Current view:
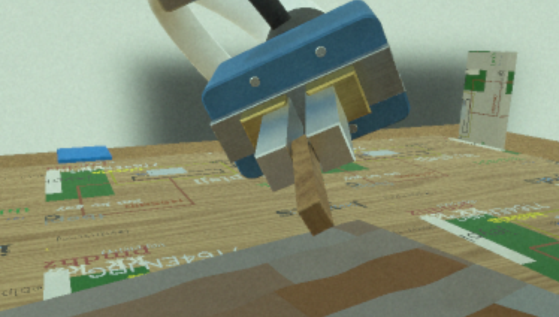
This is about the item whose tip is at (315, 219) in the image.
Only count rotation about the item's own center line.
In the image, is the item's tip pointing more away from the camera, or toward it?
Toward
